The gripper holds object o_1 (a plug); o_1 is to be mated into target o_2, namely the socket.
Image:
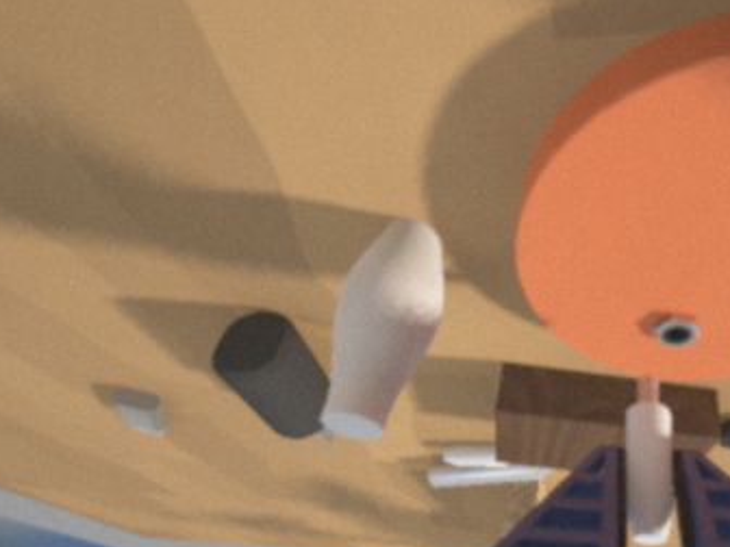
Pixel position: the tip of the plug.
(647, 378)
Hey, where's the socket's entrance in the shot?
(676, 335)
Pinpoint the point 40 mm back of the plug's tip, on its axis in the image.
(649, 523)
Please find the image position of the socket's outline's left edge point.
(665, 335)
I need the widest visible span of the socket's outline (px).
22 px
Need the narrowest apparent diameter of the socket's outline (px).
13 px
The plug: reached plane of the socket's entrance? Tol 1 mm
No
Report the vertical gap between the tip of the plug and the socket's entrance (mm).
13.3 mm
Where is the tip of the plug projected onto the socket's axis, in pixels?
(678, 375)
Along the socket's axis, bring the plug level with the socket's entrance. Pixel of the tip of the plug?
(647, 339)
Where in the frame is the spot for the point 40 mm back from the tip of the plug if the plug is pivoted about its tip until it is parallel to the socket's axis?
(648, 526)
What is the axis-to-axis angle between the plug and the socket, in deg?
3°
